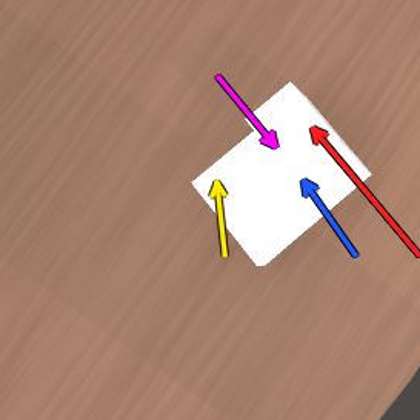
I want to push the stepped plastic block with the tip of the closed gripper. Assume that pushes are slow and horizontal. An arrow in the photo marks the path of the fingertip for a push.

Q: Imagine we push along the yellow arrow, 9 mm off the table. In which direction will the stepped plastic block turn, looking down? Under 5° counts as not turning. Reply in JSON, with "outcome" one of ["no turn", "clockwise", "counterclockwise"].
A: {"outcome": "clockwise"}
